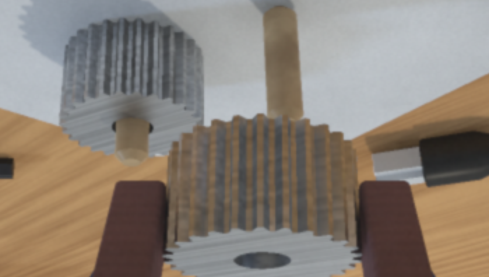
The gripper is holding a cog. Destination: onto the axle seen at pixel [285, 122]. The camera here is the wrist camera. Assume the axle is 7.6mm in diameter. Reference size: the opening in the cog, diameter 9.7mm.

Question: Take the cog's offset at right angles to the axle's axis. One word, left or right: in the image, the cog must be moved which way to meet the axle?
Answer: right
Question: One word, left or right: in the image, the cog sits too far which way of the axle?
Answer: left
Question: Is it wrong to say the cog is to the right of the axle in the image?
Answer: Yes
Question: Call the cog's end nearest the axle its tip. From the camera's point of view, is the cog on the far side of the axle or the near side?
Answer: The near side
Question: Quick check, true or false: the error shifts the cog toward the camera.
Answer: True
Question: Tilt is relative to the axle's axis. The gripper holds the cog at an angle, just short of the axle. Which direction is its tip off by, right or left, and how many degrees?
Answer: Right, 2 degrees
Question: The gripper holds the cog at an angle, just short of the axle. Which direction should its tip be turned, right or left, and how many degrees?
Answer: Left, 2 degrees
